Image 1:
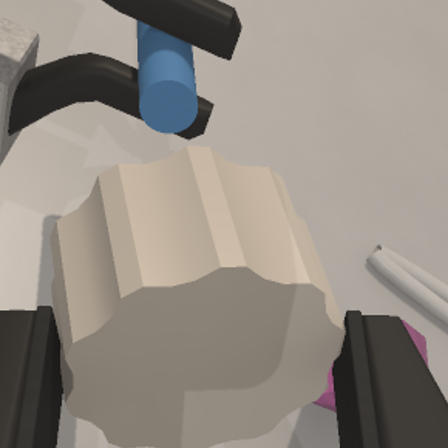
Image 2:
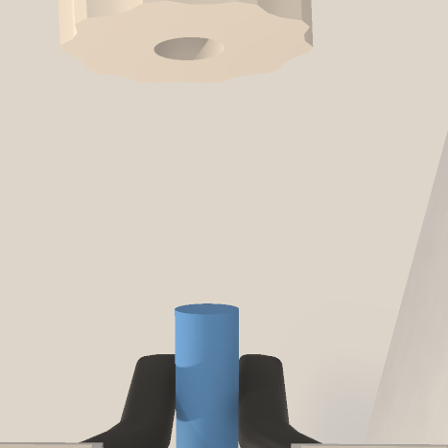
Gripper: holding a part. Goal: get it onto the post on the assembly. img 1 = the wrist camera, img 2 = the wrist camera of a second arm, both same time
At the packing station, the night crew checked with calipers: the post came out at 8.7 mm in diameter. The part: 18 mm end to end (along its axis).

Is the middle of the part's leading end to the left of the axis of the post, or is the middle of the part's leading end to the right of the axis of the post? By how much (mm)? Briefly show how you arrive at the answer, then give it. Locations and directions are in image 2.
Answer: Leading end at x=189, y=49, post at x=206, y=308
Gap along the axis ≈ 33.8 mm
Pushed straight on, it lands at x=190, y=309
Its miss has a component of 15.9 px left
Scale that way ≈ 7.42 px/mm
Offset = 15.9 / 7.42 = 2.1 mm
Answer: 2.1 mm left
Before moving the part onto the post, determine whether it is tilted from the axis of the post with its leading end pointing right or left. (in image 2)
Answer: right
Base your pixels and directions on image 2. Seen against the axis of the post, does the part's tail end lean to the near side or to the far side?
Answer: far side
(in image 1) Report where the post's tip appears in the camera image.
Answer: x=168, y=107
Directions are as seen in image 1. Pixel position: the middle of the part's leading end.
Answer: x=179, y=260
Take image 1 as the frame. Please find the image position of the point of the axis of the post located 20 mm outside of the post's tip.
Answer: x=174, y=199
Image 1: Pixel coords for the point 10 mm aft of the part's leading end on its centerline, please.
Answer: x=194, y=320
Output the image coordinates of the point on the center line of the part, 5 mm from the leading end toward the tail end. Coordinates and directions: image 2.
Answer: x=187, y=10
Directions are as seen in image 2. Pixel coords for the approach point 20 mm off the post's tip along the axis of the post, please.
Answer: x=206, y=159
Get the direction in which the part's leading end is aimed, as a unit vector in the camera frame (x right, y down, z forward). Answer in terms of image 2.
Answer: [0.04, 1.00, 0.02]
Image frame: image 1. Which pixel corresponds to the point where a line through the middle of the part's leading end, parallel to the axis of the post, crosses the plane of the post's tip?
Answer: x=168, y=93
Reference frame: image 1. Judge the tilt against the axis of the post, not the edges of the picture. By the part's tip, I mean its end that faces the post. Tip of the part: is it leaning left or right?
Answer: Left.
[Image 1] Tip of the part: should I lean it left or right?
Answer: Right.
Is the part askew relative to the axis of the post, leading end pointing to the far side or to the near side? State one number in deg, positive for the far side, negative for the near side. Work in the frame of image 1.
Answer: 0
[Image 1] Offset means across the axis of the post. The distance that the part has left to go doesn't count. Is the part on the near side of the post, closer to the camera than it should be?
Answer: Yes
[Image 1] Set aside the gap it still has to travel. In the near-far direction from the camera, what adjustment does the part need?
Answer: Move it farther from the camera.
